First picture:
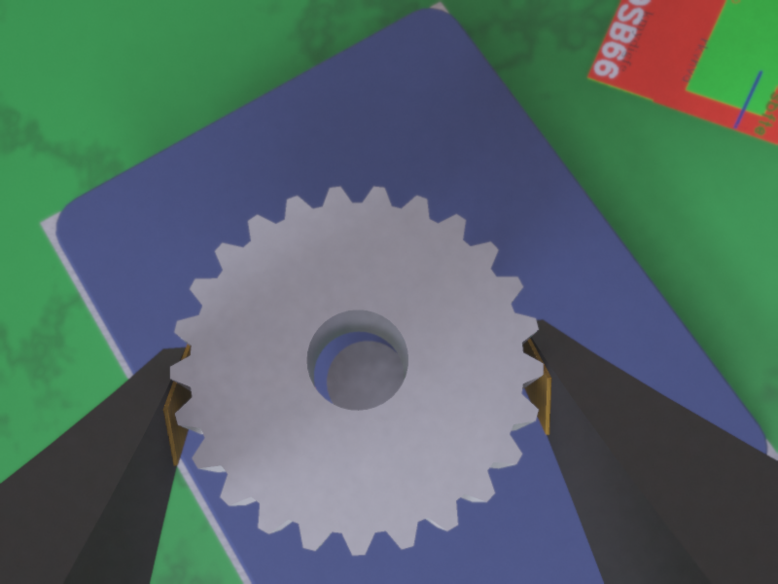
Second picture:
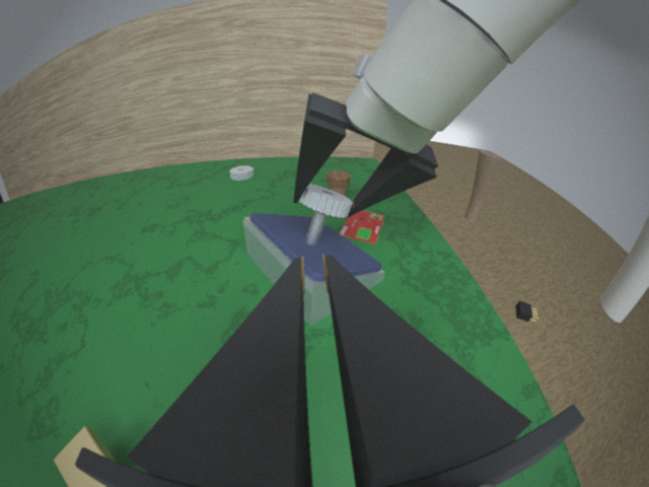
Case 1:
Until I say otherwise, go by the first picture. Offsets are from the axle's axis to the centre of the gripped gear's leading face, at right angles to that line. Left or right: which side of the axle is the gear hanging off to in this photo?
left
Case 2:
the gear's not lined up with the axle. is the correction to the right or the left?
to the right
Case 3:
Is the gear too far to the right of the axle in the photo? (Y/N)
N
